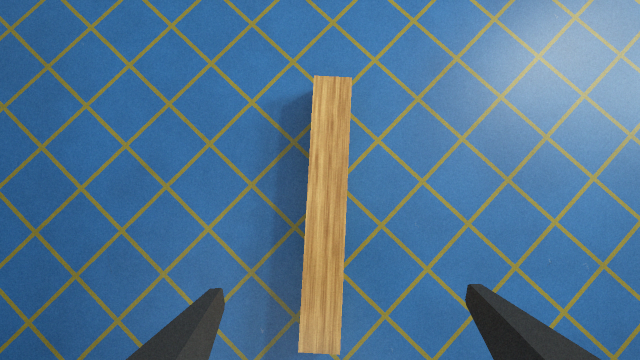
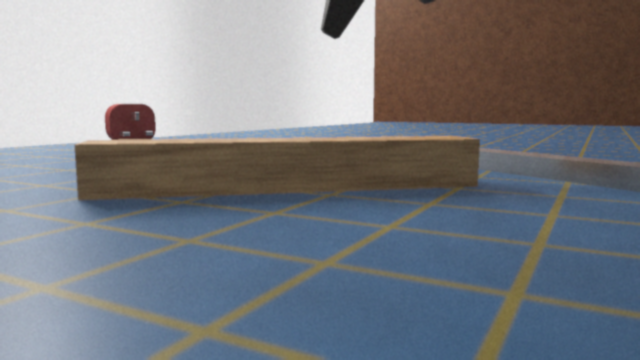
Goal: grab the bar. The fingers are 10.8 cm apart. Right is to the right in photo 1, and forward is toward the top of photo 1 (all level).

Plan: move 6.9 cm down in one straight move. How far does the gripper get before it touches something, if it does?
All the way
